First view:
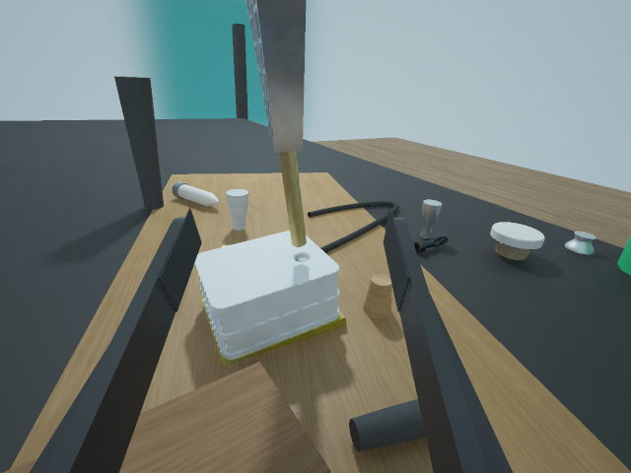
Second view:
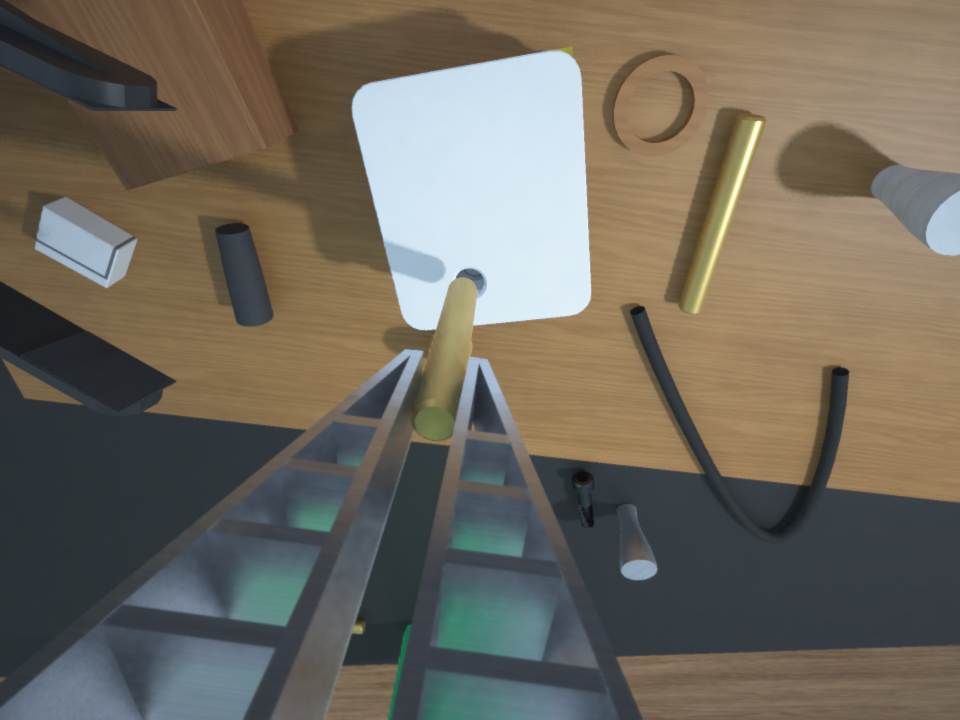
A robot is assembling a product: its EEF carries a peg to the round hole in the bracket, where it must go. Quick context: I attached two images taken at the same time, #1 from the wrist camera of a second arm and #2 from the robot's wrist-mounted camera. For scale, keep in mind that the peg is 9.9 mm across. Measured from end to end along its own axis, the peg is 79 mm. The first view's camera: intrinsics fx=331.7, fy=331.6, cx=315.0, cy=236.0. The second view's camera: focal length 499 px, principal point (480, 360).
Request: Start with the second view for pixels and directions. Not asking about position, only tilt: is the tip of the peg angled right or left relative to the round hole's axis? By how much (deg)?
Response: Left, 2°

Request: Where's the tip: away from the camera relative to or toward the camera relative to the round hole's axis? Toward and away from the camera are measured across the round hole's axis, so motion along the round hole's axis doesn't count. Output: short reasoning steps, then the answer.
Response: The second view: tip at (462, 290), round hole at (469, 283)
The first view: tip at (299, 244), round hole at (302, 257)
Let g be the gap along the axis, d the offset away from the second view's camera, and s the offset to the right in the second view
s ≈ -1.5 mm
In the second view it looks 2.9 mm out along the axis: 0.38 g + 0.93 d + 0.01 s = 2.9
In the first view it looks 8.4 mm out along the axis: 0.85 g - 0.01 d + 0.52 s = 8.4
Solving: g = 10.8 mm, d = -1.3 mm
Answer: Toward

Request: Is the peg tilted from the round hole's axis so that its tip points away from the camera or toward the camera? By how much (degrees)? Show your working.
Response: If it were straight, the peg would be seen about 23° from end-on
It's seen about 20° from end-on
Its rear end leans 23 - 20 = 3° toward the camera, so its tip points away from the camera
Answer: Away, 3°
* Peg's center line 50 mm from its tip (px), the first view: (289, 170)
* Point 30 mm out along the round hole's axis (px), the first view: (299, 216)
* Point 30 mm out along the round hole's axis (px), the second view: (459, 319)
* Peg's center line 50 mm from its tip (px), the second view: (448, 357)
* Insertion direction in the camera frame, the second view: [0.08, -0.50, 0.86]
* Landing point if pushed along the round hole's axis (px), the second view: (466, 279)
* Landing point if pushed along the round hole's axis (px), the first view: (300, 258)

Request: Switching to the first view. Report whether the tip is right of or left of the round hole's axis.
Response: Left

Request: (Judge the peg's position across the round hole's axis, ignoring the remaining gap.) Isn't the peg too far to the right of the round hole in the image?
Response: No
